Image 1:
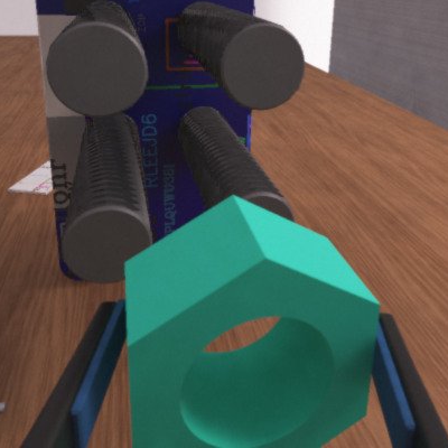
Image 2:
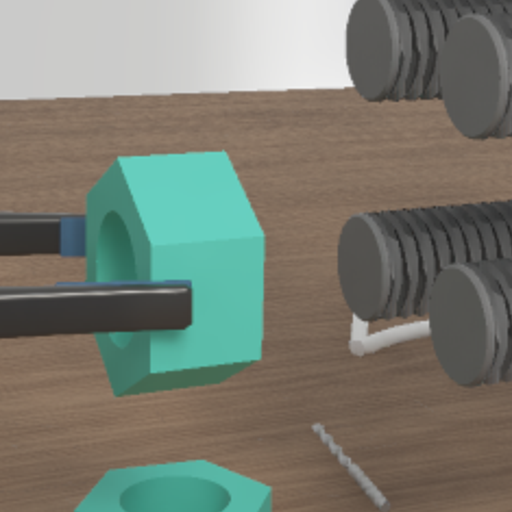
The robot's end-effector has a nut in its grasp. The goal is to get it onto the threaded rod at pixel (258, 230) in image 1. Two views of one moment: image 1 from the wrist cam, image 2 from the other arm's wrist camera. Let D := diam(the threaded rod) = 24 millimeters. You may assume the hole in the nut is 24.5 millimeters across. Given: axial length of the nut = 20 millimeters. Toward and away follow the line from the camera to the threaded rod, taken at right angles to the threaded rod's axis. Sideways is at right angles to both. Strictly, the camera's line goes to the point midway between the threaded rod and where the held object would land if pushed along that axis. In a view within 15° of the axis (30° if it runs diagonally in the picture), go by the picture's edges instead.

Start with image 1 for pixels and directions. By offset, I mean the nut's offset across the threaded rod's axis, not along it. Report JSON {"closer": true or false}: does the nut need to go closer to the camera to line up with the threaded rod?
{"closer": false}

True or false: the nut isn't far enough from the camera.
True

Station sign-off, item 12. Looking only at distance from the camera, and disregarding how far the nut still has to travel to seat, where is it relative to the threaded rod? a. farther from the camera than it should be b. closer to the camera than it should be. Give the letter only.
b

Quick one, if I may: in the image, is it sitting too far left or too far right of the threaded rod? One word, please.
left

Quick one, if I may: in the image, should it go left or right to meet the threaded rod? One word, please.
right

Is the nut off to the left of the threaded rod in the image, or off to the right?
It's off to the left.
